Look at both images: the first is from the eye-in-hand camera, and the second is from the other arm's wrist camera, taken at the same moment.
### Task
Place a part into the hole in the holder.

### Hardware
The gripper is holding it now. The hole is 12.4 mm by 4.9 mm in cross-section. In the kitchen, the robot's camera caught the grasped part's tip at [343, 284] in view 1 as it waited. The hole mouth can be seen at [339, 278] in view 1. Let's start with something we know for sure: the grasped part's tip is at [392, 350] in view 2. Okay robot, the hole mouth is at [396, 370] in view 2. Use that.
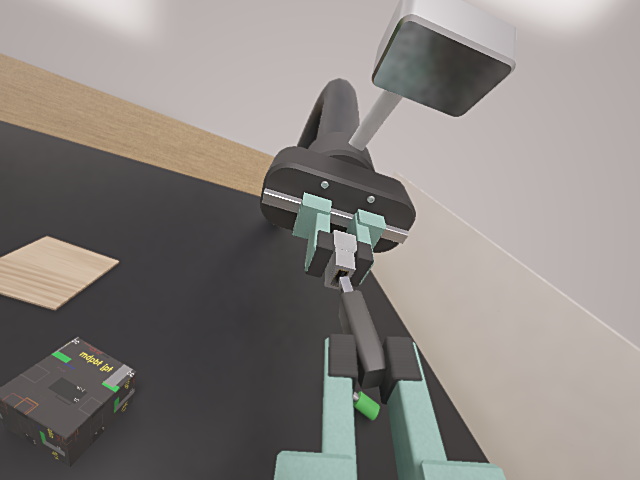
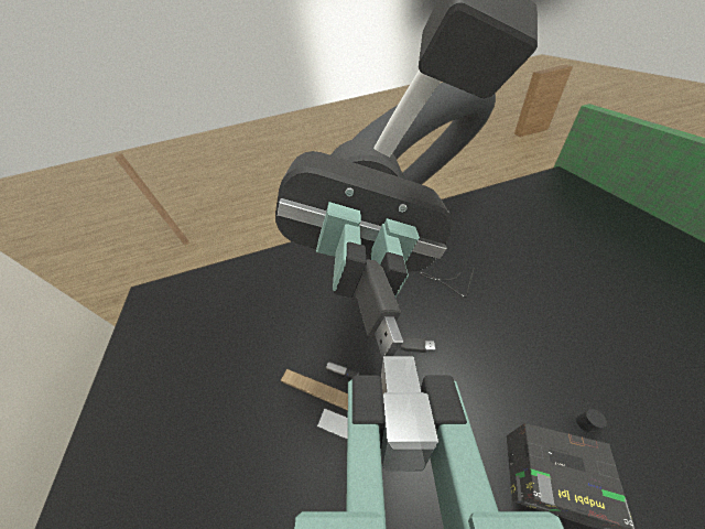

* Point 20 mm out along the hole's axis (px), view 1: [340, 310]
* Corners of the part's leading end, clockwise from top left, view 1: [339, 276], [348, 275], [346, 291], [338, 292]
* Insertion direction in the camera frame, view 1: [0.05, -0.63, 0.77]
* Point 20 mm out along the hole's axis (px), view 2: [390, 328]
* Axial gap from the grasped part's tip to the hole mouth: 6.5 mm
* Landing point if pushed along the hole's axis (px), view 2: [394, 365]
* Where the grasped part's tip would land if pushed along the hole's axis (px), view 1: [342, 275]

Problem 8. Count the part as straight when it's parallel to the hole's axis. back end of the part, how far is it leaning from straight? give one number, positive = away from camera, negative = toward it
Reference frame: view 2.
-7°

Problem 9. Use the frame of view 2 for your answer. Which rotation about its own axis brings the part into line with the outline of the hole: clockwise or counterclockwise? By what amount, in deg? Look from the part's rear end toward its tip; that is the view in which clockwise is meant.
17° clockwise

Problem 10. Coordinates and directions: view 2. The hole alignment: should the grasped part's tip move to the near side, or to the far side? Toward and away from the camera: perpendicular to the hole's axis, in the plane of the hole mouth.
Far side

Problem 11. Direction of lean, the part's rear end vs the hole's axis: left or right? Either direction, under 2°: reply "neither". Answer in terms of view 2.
Left

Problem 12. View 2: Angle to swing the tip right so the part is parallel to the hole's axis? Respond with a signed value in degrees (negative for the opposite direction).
-10

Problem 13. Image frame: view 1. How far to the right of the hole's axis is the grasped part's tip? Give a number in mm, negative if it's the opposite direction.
1.8
